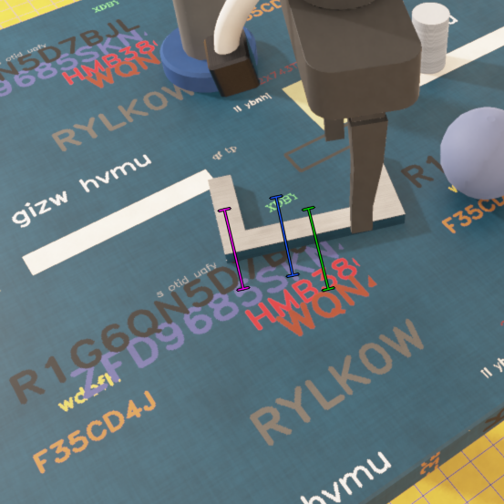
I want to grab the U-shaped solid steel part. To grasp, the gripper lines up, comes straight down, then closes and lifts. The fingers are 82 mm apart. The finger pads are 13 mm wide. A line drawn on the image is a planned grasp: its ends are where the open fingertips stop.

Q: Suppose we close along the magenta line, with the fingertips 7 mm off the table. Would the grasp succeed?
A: No
